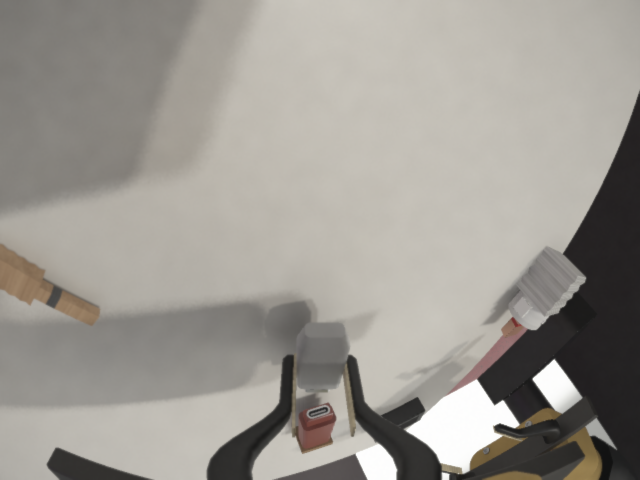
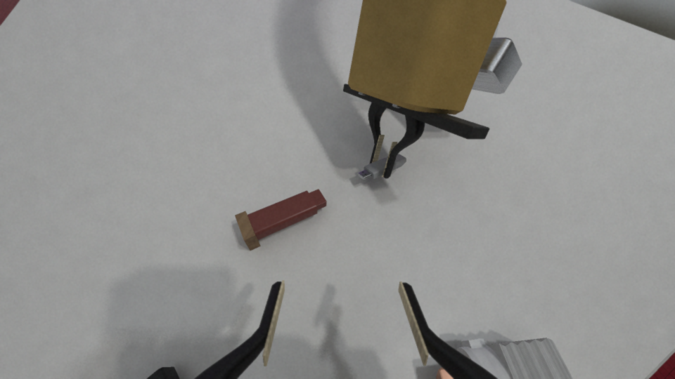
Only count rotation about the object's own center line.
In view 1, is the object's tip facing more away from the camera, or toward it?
Away
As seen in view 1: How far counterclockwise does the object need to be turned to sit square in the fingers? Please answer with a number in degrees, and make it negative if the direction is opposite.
0
